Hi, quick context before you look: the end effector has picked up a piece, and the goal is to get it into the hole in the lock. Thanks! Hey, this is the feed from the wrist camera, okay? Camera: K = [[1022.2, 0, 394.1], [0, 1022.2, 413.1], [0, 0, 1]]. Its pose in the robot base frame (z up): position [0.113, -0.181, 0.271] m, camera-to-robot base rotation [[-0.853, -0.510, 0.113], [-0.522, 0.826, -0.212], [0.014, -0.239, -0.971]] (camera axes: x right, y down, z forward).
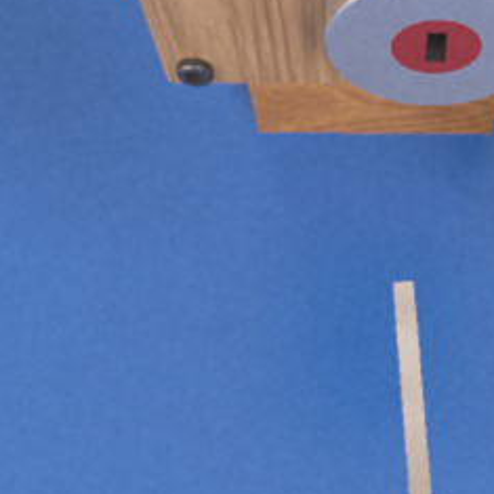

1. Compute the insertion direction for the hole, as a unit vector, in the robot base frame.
[0.52, -0.85, 0.00]
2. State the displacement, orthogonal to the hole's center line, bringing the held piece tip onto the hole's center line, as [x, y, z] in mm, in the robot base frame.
[-3.8, -2.4, 3.3]
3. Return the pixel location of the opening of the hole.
(436, 47)
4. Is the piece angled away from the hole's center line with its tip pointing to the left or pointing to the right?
left
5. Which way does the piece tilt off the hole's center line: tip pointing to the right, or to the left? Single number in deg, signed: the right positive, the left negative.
-4
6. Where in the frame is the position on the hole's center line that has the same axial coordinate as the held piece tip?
(438, 275)
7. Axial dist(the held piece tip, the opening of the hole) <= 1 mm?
no
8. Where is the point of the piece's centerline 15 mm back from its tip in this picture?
(412, 393)
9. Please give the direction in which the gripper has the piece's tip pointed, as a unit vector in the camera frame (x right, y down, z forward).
[-0.07, -0.97, 0.24]
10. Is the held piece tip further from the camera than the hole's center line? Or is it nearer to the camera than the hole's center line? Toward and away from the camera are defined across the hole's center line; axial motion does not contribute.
further
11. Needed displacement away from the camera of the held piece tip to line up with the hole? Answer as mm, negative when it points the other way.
-3
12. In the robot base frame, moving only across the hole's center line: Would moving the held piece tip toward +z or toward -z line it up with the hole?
+z
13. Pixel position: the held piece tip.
(403, 284)
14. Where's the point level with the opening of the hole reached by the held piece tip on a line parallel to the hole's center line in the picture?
(402, 61)
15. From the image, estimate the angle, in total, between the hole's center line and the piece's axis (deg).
4
